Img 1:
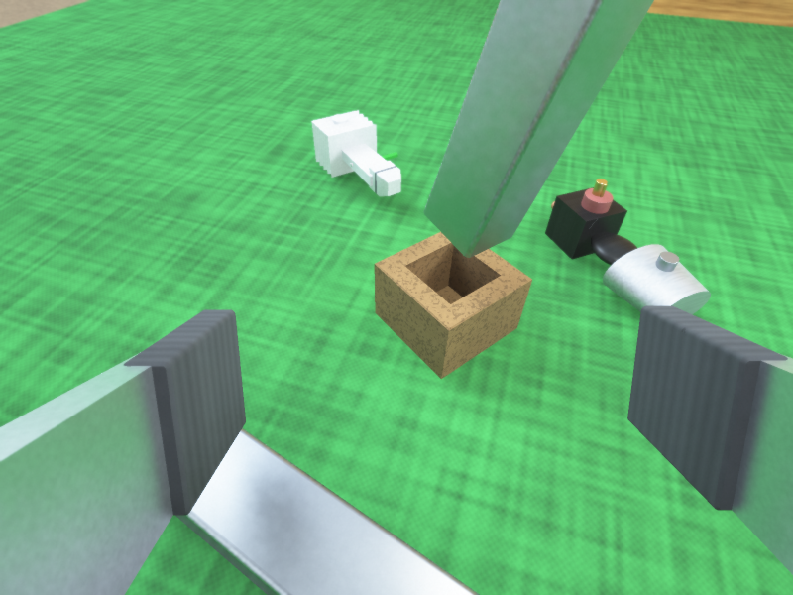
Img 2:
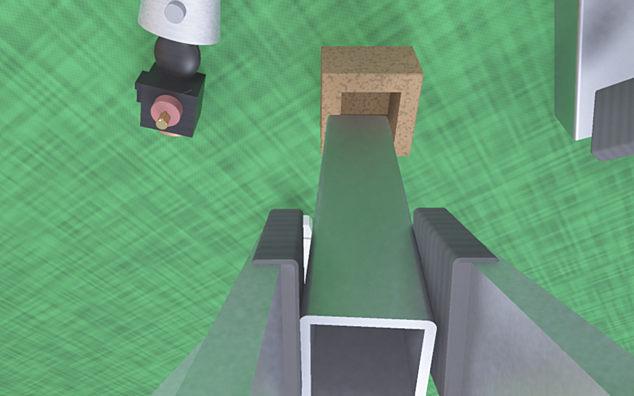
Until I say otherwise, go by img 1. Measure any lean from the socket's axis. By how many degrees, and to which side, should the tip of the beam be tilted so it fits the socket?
13° to the right
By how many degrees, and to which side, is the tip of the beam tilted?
13° to the left
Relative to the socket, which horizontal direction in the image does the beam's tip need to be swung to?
Right
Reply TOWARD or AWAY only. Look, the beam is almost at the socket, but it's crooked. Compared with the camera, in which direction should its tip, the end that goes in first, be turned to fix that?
TOWARD
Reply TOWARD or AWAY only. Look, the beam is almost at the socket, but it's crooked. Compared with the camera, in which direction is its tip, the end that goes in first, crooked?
AWAY
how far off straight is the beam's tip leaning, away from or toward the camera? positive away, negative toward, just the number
+5°
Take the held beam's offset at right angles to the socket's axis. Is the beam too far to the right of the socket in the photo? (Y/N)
Y
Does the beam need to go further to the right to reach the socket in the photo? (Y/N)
N
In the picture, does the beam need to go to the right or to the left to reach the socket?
It needs to go to the left.
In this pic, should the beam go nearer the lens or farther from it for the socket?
Nearer
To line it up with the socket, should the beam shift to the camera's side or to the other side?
the camera's side
